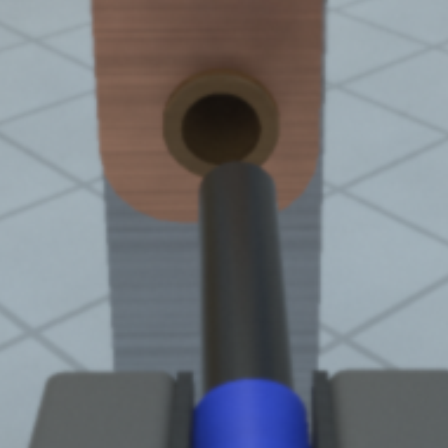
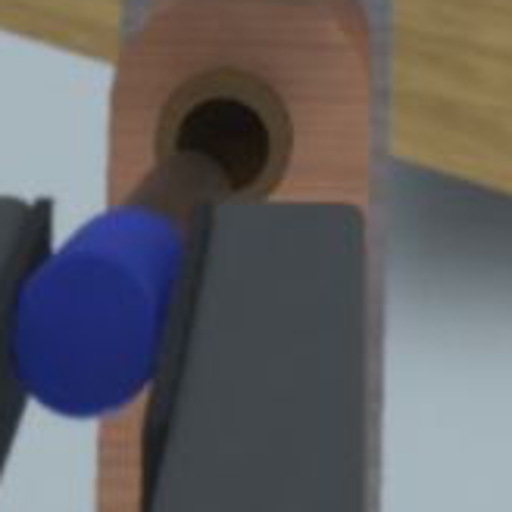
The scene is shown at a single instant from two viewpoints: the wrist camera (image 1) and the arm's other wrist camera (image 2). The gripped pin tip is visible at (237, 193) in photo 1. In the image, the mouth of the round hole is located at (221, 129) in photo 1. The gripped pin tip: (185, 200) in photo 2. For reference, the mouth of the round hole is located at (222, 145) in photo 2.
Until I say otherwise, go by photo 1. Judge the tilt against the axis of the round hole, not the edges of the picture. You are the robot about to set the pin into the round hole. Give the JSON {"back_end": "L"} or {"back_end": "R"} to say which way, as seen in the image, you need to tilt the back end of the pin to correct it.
{"back_end": "L"}
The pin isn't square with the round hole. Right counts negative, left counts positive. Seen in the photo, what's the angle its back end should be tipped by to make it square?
2°
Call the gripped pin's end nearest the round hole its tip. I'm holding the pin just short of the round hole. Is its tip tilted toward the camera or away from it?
Toward the camera.
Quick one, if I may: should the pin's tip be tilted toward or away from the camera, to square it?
Away
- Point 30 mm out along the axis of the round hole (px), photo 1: (219, 236)
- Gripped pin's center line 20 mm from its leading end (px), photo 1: (243, 297)
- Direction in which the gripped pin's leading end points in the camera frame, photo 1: [-0.07, -0.55, 0.83]
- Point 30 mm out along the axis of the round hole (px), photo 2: (194, 240)
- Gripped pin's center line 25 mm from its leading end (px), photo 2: (149, 248)
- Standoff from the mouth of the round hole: 18.9 mm
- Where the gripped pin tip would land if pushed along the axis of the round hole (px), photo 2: (203, 144)
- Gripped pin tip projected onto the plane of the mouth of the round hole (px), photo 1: (236, 129)
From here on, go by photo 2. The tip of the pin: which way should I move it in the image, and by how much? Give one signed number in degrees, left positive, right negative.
4°
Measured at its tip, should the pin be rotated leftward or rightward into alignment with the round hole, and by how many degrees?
Leftward, 4°
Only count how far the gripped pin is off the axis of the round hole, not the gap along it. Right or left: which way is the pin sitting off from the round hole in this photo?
left
